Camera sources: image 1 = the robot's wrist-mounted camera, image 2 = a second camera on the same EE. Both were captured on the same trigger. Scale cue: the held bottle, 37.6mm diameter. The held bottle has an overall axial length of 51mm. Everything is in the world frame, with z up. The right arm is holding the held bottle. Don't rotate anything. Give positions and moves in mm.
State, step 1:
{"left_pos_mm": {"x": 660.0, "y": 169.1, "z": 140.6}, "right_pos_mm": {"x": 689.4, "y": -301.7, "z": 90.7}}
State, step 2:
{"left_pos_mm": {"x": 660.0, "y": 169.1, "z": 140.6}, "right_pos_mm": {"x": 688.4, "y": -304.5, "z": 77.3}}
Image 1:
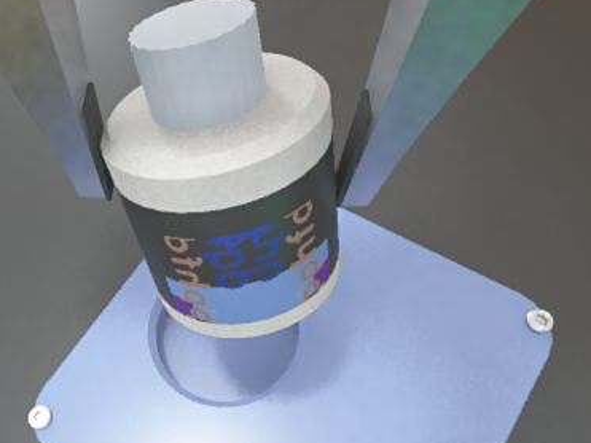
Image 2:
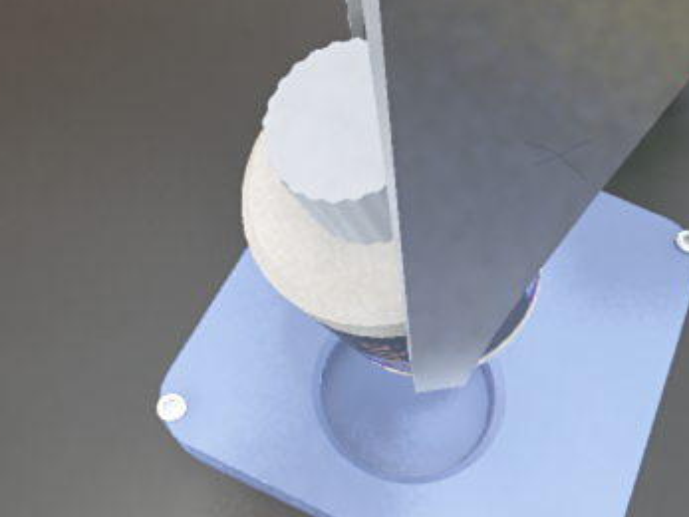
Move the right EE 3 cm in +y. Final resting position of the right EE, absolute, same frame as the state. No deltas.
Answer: {"x": 688.4, "y": -274.5, "z": 77.3}
